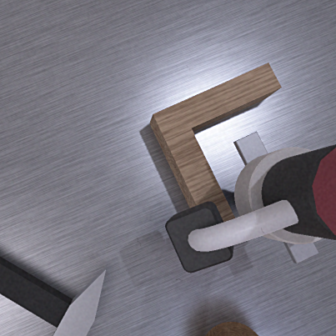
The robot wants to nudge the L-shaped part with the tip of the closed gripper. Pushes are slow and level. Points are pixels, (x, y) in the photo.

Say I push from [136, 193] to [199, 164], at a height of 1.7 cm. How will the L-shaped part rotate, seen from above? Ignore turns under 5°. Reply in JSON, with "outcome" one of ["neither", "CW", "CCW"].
{"outcome": "CCW"}
